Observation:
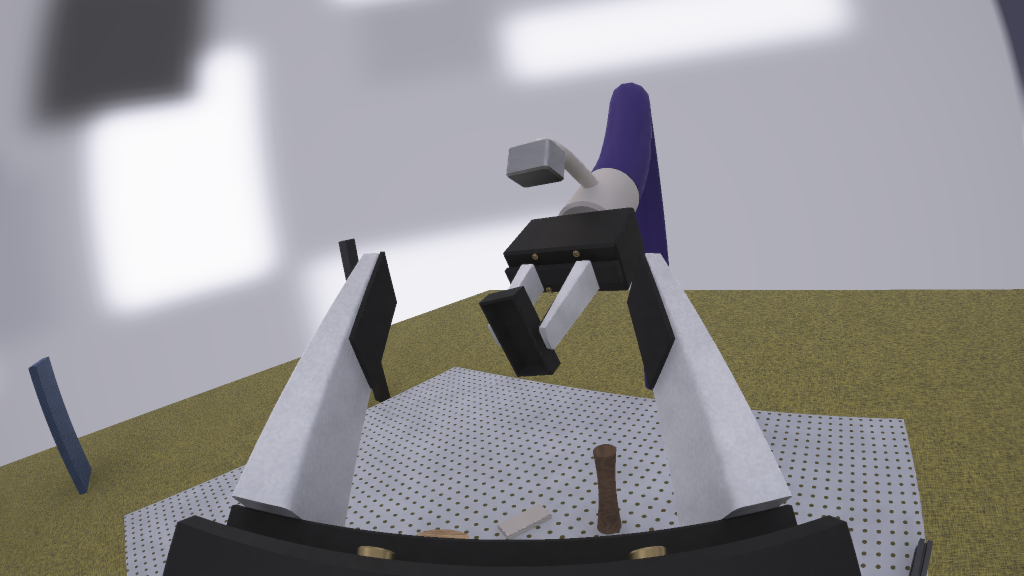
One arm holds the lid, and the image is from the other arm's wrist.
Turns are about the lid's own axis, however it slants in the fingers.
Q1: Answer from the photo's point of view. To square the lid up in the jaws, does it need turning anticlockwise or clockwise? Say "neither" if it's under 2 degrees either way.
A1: clockwise
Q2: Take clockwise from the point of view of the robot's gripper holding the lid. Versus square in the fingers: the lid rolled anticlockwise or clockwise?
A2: clockwise
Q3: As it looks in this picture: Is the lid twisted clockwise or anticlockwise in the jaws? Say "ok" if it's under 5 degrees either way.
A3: anticlockwise
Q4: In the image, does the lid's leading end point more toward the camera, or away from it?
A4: toward
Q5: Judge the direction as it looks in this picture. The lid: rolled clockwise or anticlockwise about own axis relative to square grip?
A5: anticlockwise
